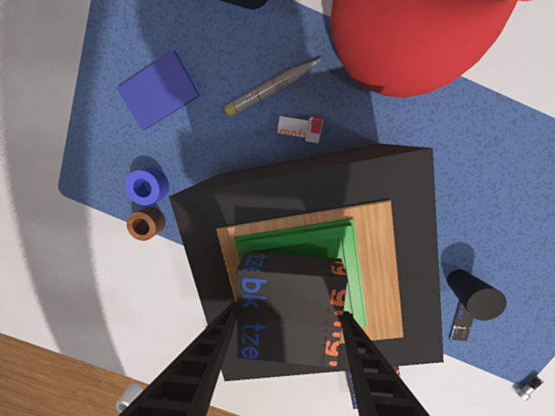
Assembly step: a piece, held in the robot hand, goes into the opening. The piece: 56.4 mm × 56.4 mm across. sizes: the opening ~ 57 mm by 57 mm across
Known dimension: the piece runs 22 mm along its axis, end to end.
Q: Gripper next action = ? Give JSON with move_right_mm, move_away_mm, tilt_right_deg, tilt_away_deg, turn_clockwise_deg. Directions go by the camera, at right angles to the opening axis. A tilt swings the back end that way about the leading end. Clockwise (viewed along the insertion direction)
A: {"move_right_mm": 7.6, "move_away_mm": -3.8, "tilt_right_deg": 0, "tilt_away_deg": 0, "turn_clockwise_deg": -13}
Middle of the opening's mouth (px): (302, 286)
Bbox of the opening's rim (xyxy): [249, 237, 353, 328]
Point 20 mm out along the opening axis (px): (303, 305)
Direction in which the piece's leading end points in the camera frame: [0.08, -0.26, 0.96]
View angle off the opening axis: 31 deg
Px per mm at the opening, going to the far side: 1.4
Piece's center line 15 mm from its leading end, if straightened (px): (289, 312)
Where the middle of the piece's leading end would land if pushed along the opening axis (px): (290, 290)
